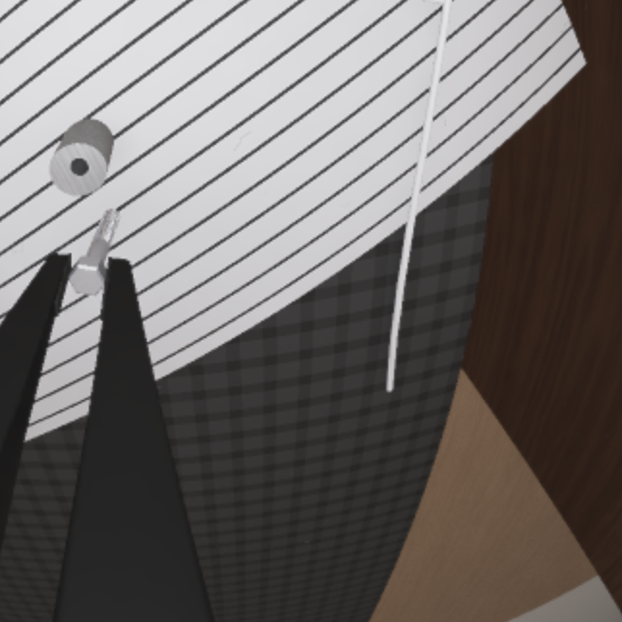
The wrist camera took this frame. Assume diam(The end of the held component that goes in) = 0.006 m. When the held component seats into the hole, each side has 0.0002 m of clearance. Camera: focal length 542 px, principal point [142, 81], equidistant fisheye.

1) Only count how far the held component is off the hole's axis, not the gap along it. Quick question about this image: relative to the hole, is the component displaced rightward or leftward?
It's displaced rightward.
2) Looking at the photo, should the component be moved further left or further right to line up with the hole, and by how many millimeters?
Further left, 14.7 mm
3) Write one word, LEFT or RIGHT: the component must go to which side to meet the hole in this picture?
LEFT
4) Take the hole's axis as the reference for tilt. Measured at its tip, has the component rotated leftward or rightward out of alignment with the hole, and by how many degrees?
Rightward, 5°
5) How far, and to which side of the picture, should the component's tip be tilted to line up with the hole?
5° to the left
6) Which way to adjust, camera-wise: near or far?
Near.
